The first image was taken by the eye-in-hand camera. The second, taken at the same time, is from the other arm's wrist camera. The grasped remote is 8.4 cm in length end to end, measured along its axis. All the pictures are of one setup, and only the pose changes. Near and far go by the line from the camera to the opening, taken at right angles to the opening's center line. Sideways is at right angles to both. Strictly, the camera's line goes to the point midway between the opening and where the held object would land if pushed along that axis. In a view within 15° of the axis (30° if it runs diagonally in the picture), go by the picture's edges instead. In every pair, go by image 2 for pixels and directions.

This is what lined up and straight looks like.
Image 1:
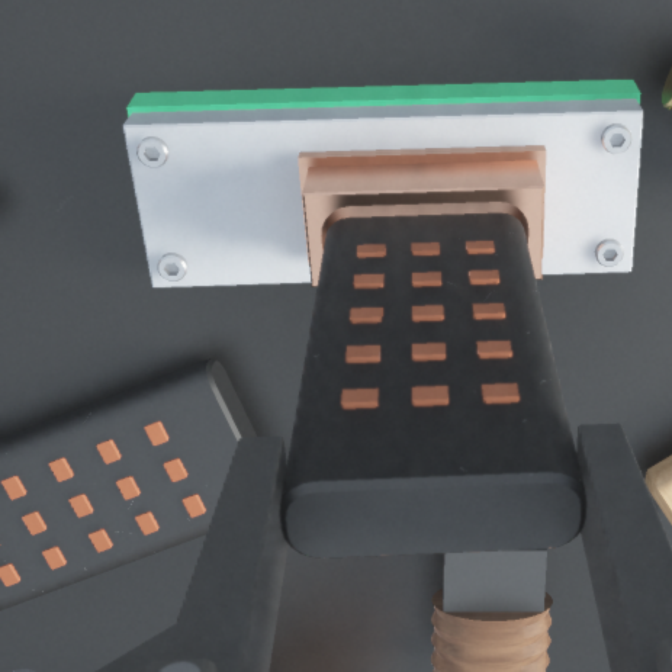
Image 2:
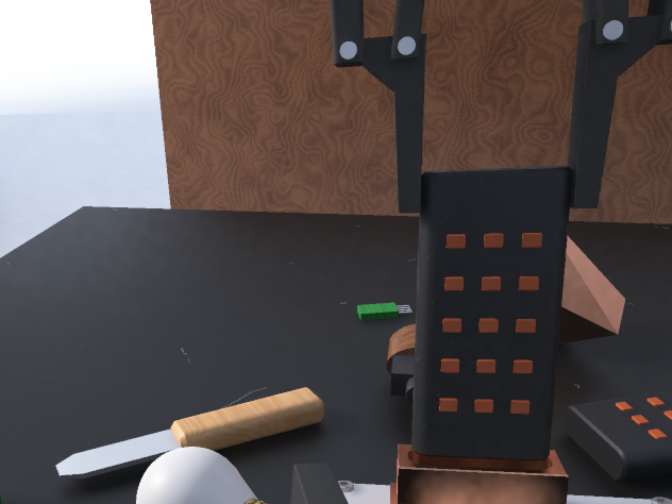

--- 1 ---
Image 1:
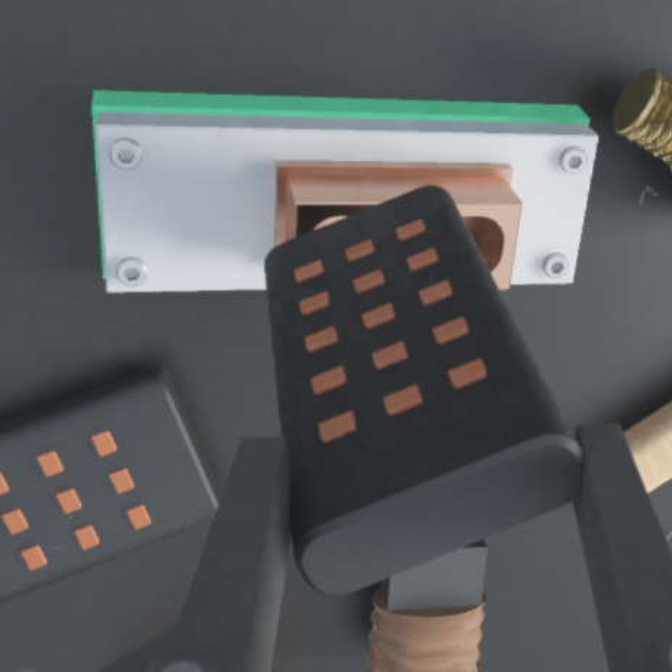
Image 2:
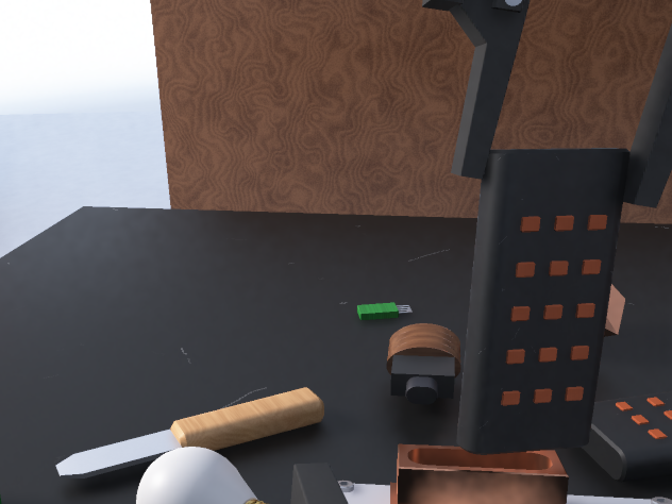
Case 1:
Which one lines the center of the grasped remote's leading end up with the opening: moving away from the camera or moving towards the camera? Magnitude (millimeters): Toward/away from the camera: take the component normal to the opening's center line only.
3.8 mm away
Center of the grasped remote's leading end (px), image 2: (522, 444)
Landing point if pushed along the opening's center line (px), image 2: (520, 466)
